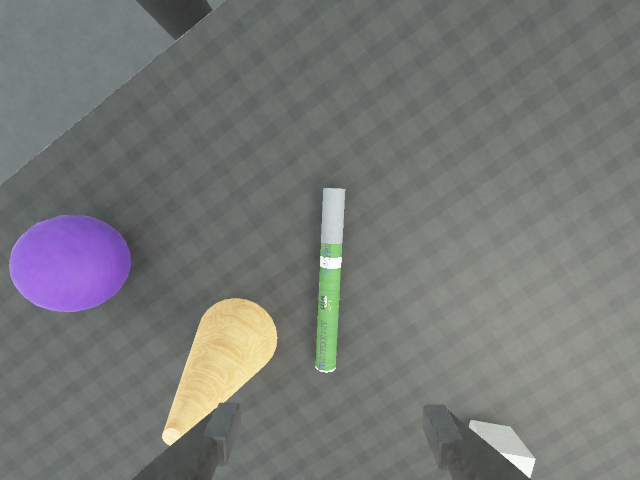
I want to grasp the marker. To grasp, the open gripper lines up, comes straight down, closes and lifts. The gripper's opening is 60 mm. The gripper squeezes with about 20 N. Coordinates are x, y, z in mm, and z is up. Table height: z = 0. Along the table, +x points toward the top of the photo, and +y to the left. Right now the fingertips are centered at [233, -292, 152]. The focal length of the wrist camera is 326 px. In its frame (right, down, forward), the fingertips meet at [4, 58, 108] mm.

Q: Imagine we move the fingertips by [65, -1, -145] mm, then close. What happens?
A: It's held firmly, and lifts cleanly.
